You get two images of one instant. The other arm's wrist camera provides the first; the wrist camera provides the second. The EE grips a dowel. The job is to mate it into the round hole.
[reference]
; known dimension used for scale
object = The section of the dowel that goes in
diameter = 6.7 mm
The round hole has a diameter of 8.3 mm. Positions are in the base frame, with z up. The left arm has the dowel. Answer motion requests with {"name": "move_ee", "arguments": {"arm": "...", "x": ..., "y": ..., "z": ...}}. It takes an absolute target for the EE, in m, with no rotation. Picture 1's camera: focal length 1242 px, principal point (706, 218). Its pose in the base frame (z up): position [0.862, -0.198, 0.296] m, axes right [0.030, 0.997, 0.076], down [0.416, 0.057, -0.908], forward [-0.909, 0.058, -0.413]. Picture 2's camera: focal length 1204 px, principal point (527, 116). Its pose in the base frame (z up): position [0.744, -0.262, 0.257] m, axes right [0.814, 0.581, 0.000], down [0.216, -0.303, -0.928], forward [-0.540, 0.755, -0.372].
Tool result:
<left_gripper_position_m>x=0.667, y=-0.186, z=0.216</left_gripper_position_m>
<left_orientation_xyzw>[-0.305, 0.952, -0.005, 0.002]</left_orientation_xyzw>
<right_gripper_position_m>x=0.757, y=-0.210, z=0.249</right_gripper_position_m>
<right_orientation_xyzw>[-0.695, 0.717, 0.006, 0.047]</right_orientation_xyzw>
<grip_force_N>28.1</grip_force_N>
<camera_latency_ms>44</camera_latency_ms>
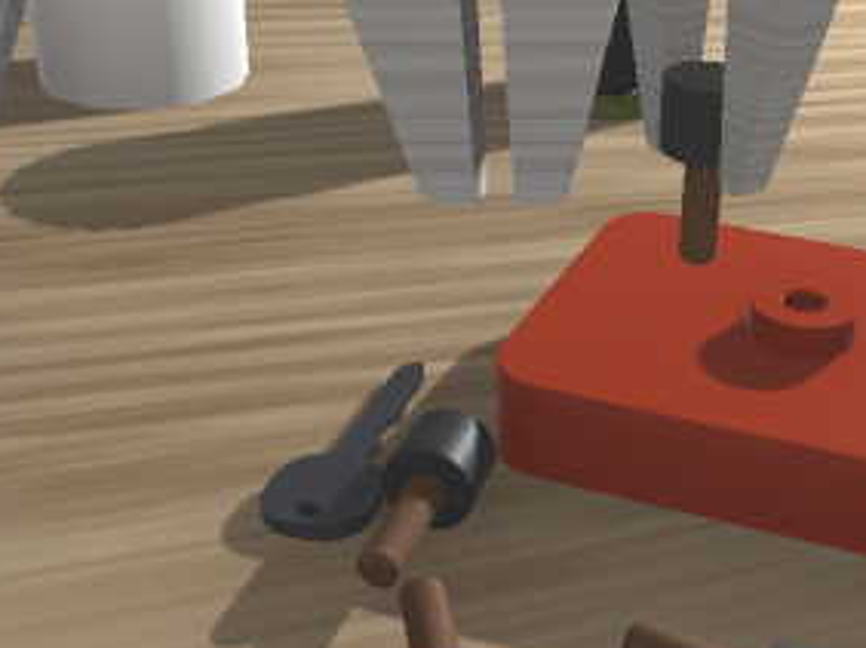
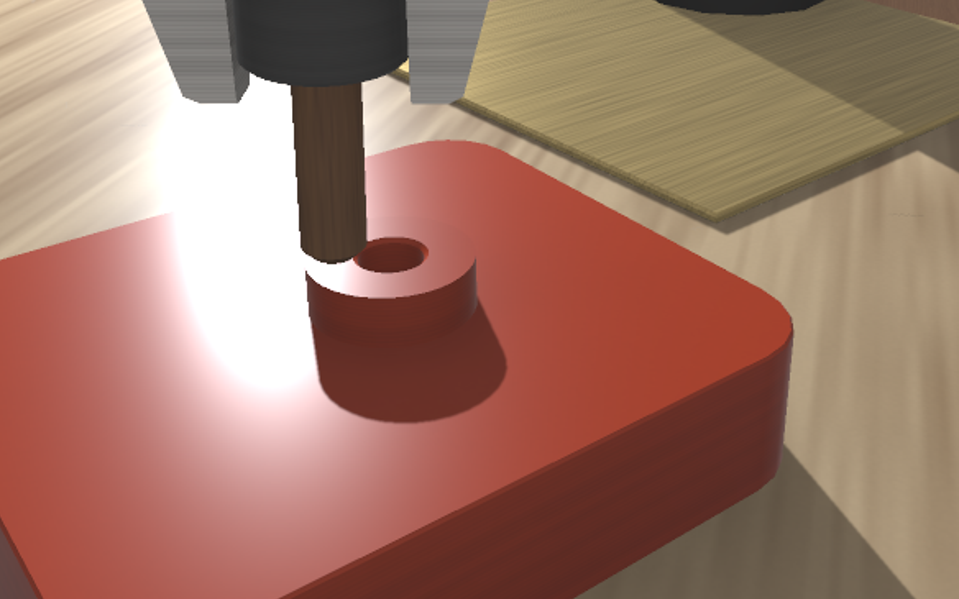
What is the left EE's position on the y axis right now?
-0.186

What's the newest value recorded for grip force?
28.1 N
